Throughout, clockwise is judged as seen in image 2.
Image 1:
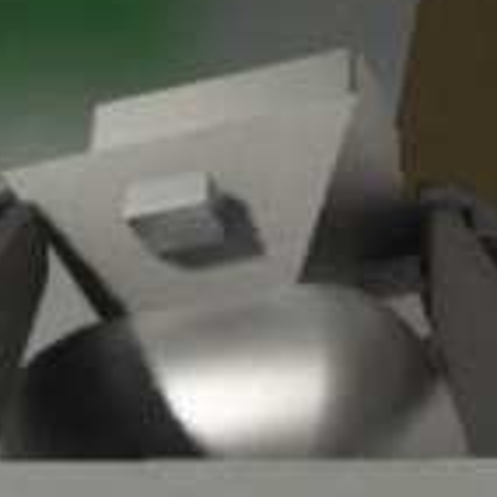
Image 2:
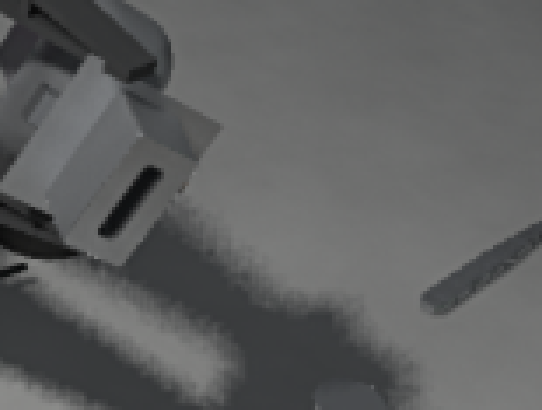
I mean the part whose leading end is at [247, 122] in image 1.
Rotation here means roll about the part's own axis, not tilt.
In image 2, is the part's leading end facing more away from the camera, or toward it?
Toward
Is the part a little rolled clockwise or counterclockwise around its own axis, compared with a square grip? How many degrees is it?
21° clockwise
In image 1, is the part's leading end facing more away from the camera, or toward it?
Away
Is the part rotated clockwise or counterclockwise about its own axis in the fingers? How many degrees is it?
21° clockwise
